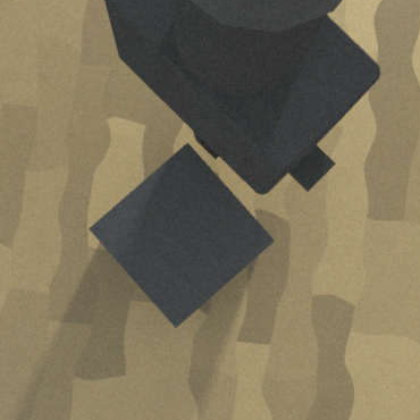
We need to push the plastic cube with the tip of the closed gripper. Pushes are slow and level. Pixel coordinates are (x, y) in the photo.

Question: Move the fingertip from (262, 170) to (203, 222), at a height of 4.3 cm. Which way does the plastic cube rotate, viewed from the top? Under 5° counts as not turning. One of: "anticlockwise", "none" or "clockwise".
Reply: none
